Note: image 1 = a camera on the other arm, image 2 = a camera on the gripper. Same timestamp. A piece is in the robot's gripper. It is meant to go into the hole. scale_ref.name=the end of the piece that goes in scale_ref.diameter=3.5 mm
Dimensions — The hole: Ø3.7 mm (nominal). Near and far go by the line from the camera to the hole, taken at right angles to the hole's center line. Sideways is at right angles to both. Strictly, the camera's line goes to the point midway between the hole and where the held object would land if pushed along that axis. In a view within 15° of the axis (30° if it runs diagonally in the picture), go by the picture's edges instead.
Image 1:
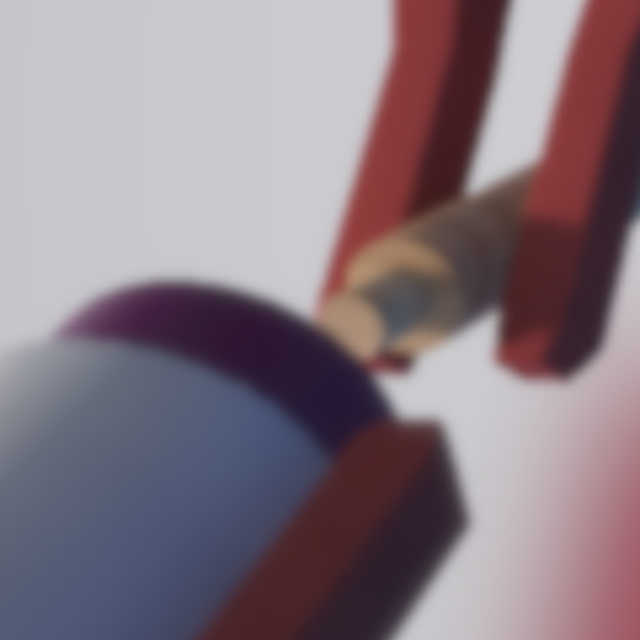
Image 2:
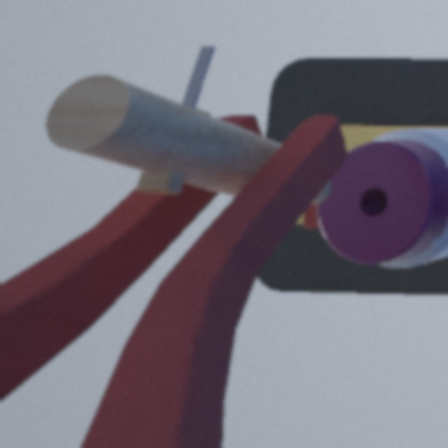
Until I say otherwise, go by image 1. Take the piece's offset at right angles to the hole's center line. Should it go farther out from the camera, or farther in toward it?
Farther in toward the camera, 2.1 mm.
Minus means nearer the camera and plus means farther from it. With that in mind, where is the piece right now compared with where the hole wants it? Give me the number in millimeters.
+2.1 mm
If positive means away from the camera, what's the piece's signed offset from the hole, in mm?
+2.1 mm
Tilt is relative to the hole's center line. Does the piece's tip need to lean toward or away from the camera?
It needs to lean away from the camera.
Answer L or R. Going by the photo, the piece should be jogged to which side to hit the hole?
L
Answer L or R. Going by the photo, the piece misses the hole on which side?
R
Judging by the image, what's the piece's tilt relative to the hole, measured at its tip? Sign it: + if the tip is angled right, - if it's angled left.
-13°
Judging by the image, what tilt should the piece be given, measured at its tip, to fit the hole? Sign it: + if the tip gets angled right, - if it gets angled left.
13°
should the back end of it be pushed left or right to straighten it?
left
